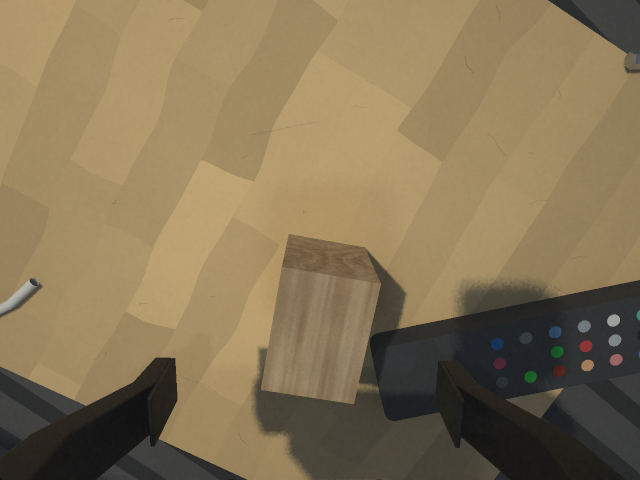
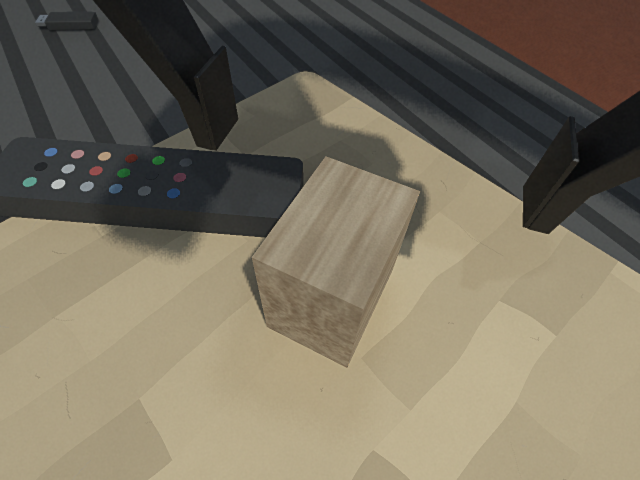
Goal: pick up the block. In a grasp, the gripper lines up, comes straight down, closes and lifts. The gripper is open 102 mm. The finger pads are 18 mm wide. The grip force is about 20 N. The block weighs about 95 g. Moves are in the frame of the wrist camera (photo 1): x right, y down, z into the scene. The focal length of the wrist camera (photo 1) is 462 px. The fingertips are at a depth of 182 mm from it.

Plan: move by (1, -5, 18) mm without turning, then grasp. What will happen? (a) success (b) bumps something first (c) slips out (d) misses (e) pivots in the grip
d

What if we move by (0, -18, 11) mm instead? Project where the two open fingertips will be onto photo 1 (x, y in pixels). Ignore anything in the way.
(184, 328) and (429, 330)
